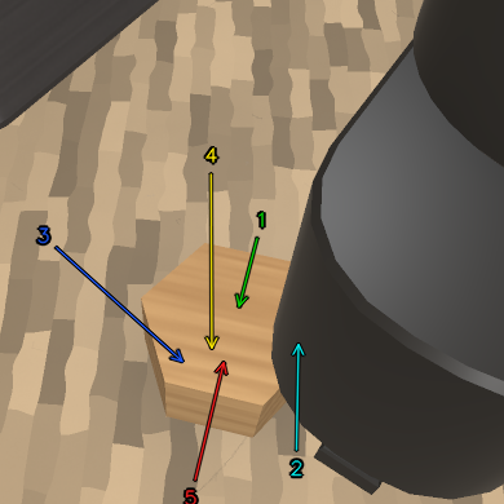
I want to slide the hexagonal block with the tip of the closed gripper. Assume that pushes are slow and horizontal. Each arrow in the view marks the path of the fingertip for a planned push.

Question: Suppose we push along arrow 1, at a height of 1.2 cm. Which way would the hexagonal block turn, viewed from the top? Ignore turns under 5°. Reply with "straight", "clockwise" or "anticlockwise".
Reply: straight
